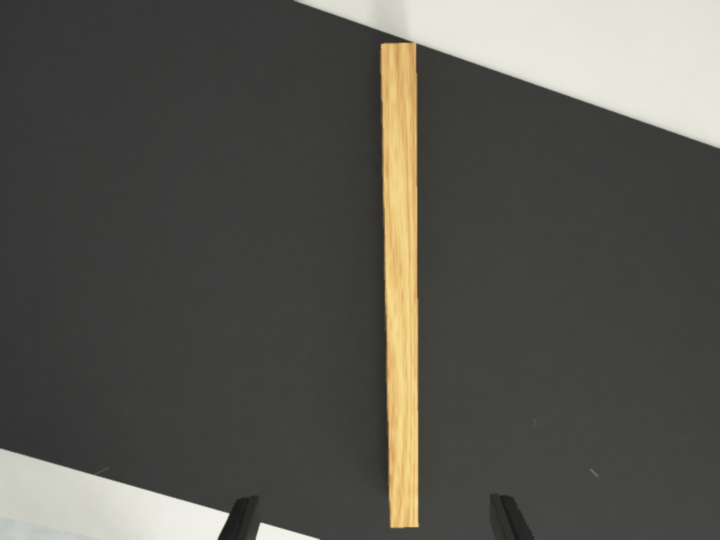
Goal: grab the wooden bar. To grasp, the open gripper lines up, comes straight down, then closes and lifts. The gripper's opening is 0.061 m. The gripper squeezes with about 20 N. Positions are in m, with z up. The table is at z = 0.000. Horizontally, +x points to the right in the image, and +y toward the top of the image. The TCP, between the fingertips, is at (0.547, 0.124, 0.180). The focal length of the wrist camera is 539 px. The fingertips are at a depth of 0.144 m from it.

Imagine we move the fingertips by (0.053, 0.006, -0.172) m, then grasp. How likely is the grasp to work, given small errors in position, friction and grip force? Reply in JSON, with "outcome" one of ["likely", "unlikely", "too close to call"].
{"outcome": "unlikely"}
